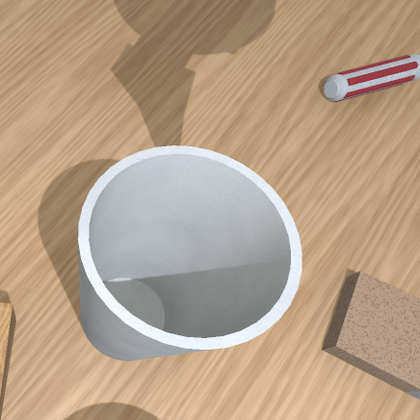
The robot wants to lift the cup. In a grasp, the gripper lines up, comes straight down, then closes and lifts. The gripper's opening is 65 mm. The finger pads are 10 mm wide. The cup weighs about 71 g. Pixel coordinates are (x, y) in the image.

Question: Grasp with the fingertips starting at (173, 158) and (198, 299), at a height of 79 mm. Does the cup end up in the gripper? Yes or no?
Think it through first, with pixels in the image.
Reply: Way in: clear.
The fingers overlap it by 33 mm from their tips.
Width at the pads: 13 mm
Once gripped, the pads press on it about 10° from head-on.
Weight: about 71 g
Center of mass: (147, 288), 33 mm horizontally from the middle of where it's gripped
The pads can hold that.
Answer: Yes
